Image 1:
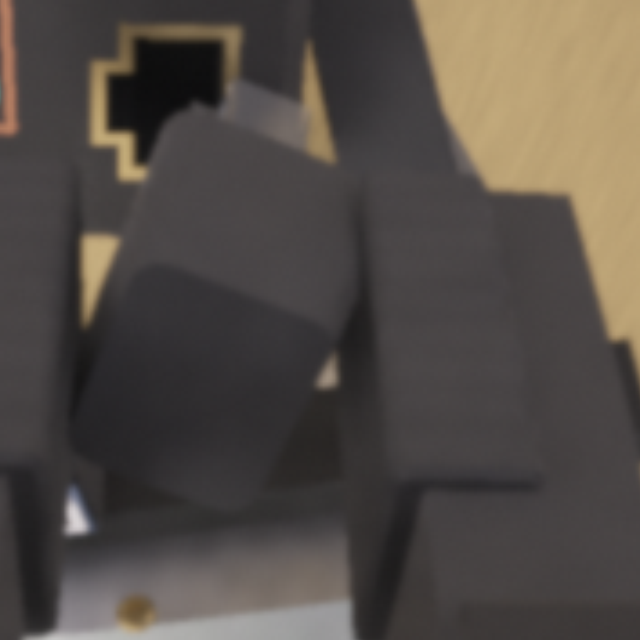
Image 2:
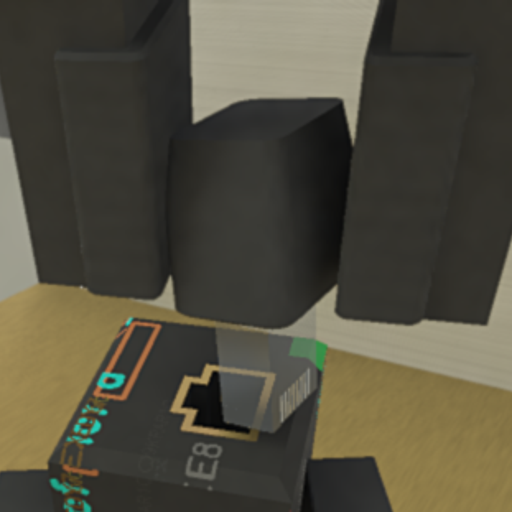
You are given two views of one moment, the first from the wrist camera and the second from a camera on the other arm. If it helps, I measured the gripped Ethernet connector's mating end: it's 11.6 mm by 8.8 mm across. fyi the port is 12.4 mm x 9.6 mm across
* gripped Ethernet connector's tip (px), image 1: (246, 151)
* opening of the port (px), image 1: (177, 104)
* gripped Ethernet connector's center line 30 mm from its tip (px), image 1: (202, 360)
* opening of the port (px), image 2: (229, 401)
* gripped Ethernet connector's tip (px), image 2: (271, 405)
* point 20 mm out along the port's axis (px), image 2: (237, 260)
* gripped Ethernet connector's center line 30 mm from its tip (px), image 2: (259, 155)
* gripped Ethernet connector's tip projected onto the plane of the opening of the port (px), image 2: (269, 420)
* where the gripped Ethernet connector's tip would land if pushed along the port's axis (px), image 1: (245, 136)
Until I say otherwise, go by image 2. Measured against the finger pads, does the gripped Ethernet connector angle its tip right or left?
right
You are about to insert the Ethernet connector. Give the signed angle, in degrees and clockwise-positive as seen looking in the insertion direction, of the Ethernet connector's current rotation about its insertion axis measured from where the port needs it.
+18.3°
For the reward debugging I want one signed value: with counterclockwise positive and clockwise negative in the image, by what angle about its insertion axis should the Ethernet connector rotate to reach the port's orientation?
18.3°
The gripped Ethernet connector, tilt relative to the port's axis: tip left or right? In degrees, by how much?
right, 6.6°
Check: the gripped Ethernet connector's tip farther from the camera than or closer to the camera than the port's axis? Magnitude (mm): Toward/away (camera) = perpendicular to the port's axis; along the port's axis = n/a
closer, 4 mm
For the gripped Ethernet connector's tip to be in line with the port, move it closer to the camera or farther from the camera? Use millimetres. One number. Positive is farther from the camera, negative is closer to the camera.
4
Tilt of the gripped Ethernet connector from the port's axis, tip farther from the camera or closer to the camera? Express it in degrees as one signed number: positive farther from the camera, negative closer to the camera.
-6.9
